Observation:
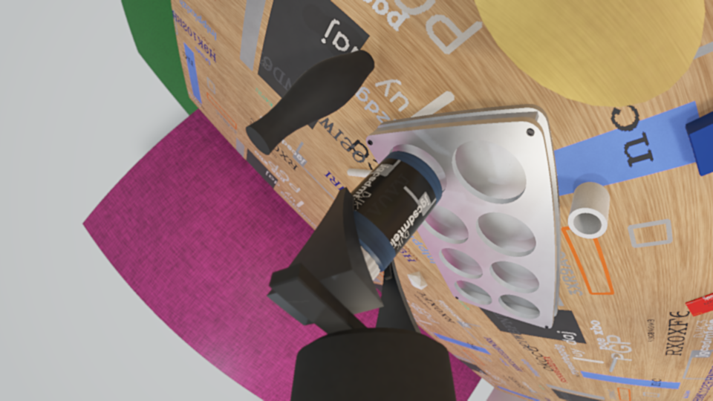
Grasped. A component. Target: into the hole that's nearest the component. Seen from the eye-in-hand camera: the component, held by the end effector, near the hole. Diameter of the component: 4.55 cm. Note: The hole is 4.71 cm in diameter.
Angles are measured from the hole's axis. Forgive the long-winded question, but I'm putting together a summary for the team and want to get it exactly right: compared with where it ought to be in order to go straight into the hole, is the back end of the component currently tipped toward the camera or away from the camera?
Away
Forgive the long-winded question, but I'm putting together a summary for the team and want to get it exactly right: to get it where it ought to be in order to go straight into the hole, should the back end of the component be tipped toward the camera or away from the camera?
Toward
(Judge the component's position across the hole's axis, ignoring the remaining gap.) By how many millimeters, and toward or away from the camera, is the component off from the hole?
6 mm toward the camera.
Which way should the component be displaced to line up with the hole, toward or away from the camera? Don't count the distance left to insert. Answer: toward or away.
away
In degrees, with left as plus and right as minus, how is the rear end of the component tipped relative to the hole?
+2°
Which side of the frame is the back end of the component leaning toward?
Left
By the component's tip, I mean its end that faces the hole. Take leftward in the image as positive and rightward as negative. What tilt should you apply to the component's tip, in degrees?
2°
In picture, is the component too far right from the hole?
Yes
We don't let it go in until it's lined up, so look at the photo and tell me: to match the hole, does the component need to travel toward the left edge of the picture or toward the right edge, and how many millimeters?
Toward the left edge, 1 mm
